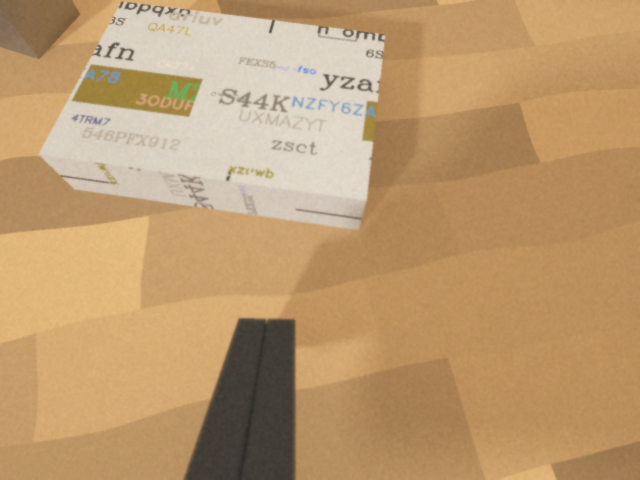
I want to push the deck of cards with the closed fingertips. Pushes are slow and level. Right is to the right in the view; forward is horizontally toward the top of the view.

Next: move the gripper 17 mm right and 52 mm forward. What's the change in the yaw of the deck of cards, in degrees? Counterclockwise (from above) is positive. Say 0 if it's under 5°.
18

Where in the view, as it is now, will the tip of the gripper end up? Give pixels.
(336, 164)
